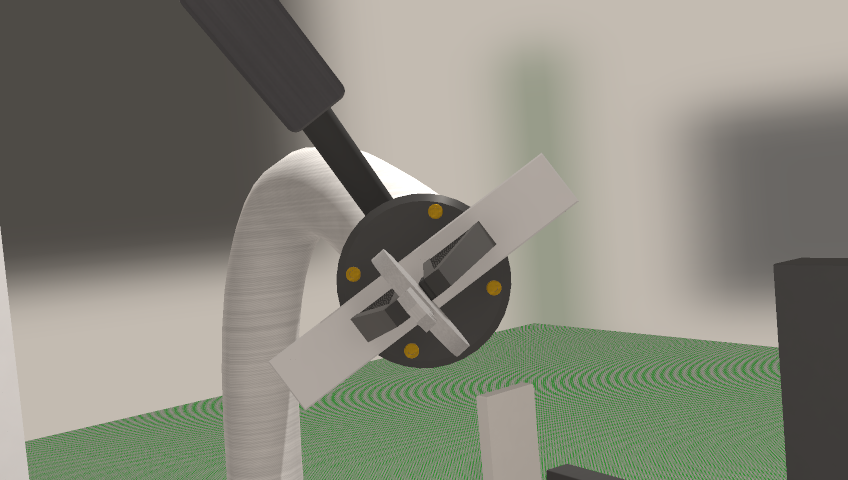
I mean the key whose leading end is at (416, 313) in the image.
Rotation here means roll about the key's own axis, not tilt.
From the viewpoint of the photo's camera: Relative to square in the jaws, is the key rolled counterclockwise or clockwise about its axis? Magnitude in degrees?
Counterclockwise, 4°
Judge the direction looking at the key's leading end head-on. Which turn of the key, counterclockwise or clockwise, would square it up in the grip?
Clockwise
